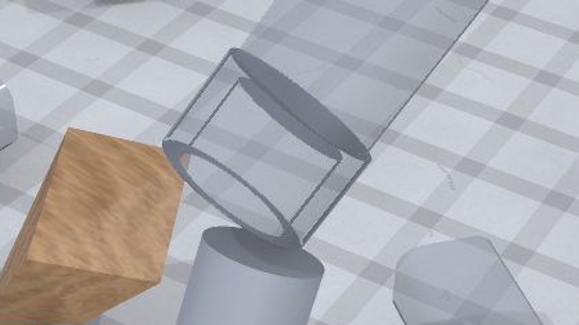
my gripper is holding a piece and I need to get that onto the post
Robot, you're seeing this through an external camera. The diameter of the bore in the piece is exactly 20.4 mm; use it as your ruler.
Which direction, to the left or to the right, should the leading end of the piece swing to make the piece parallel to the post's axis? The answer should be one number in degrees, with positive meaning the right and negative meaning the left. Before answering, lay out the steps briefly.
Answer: Leading end at (232, 194)
30 mm back along its center line: (348, 43)
If it were straight, that would be at (287, 10)
The difference has a component of 68.3 px to the right
At about 6.59 px/mm, that's 68.3 / 6.59 = 10.4 mm
Its rear end leans asin(10.4 / 30) = 20° that way, so its leading end points to the left
Answer: 20
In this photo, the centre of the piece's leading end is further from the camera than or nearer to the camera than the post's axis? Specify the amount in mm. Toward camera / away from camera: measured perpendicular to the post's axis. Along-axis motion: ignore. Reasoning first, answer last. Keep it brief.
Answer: Leading end at (232, 194), post at (264, 251)
Gap along the axis ≈ 5.8 mm
Pushed straight on, it lands at (222, 228)
Its miss has a component of 9.9 px further from the camera
Scale that way ≈ 1.81 px/mm
Offset = 9.9 / 1.81 = 5.5 mm
Answer: further, 5.5 mm
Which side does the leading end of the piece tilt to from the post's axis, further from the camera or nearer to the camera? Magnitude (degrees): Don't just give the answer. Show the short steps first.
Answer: If it were straight, the piece would be seen about 75° from end-on
It's seen about 76° from end-on
Its rear end leans 76 - 75 = 1° further from the camera, so its leading end points nearer to the camera
Answer: nearer, 1 degree
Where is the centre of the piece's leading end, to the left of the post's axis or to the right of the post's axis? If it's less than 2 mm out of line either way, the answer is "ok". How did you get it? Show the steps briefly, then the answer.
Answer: Leading end at (232, 194), post at (264, 251)
Gap along the axis ≈ 5.8 mm
Pushed straight on, it lands at (222, 228)
Its miss has a component of 46.5 px to the left
Scale that way ≈ 6.31 px/mm
Offset = 46.5 / 6.31 = 7.4 mm
Answer: left
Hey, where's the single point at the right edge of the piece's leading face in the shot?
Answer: (301, 246)
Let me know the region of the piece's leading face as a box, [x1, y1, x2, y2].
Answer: [160, 138, 301, 251]
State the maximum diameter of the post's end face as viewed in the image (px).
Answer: 127 px
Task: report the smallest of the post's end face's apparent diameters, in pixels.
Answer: 37 px
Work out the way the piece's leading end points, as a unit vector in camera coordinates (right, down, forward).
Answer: [-0.61, 0.73, 0.29]
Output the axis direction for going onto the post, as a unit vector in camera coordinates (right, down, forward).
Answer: [-0.30, 0.88, 0.35]
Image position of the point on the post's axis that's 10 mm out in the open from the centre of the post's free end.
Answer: (282, 192)
